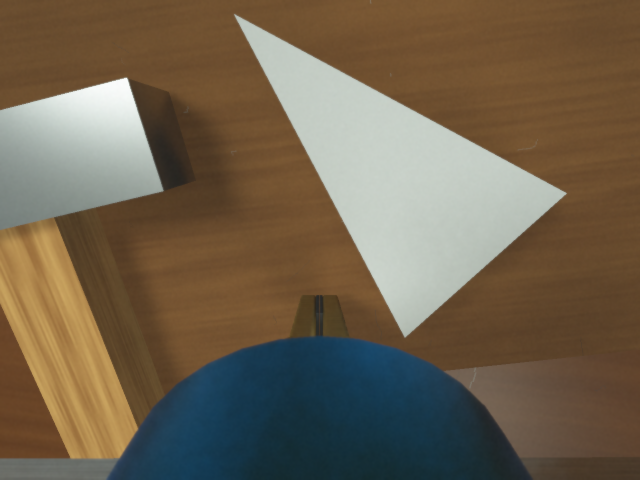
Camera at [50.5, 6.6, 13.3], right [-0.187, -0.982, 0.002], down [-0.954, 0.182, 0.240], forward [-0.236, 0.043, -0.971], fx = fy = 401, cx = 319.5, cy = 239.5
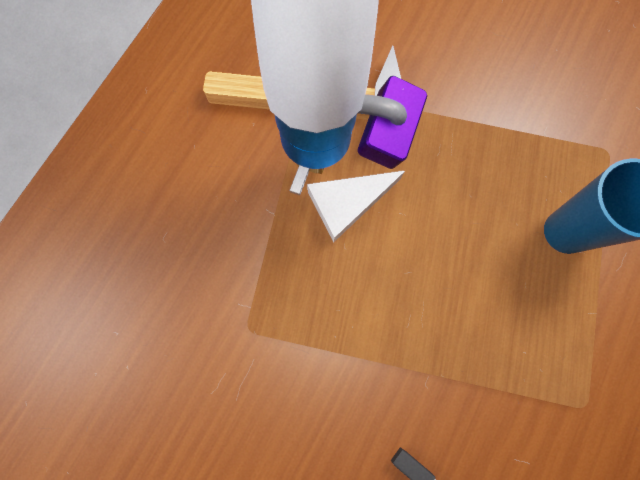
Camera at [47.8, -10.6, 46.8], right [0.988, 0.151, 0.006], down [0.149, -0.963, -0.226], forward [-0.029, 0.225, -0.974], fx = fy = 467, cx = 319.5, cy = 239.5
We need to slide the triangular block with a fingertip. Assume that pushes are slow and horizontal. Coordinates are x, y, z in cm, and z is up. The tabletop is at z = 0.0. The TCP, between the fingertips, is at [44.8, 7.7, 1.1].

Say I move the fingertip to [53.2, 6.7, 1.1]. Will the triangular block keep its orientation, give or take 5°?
No.

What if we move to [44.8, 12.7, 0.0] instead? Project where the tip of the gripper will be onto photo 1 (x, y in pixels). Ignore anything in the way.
[183, 330]
